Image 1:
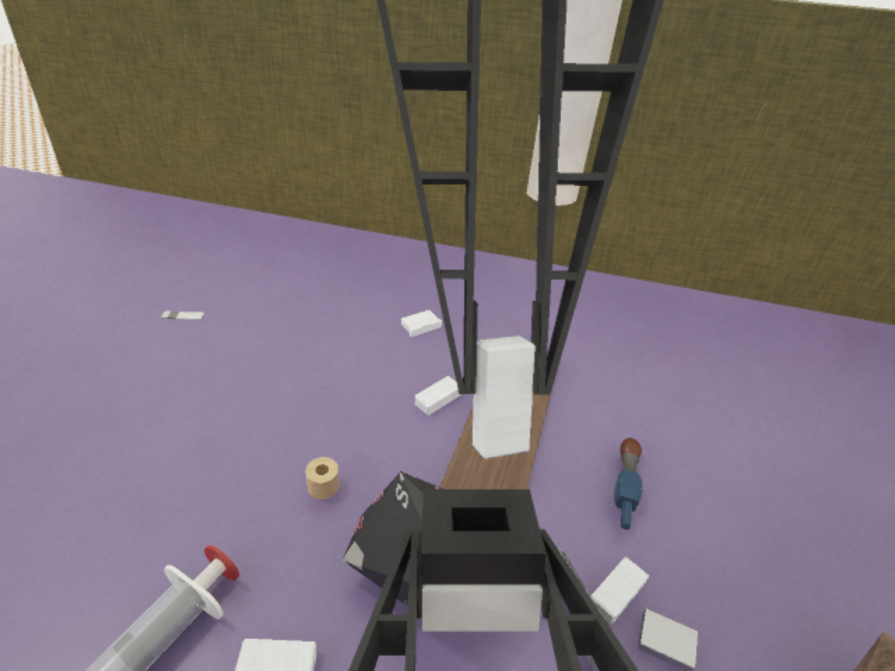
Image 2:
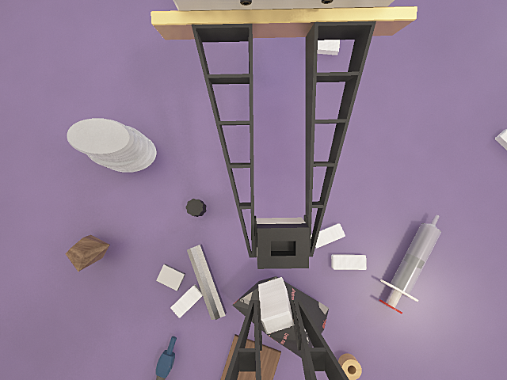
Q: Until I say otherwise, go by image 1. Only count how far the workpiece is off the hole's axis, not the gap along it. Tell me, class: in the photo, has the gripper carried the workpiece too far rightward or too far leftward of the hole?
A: It has carried it too far rightward.
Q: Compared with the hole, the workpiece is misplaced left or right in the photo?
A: Right
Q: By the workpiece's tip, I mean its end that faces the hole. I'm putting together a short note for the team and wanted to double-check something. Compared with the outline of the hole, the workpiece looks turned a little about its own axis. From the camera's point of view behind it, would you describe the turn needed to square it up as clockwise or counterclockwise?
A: Clockwise
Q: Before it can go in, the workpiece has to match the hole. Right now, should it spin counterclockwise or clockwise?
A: clockwise
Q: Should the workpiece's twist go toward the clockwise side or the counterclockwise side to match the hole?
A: clockwise
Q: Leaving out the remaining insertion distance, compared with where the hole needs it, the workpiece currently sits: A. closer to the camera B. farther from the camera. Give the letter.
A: B
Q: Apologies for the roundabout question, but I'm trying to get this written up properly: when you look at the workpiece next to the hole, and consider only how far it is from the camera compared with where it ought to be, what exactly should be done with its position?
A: Move it closer to the camera
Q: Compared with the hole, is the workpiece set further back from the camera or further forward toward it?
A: Further back
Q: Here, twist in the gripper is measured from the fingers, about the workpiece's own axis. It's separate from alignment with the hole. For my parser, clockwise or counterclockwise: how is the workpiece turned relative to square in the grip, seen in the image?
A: counterclockwise
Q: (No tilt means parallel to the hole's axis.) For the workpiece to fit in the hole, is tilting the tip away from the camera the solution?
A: Yes
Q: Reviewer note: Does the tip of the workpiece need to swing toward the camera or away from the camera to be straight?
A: The tip needs to swing 6° away from the camera.
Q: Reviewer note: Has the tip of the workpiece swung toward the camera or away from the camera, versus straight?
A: The tip has swung 6° toward the camera.
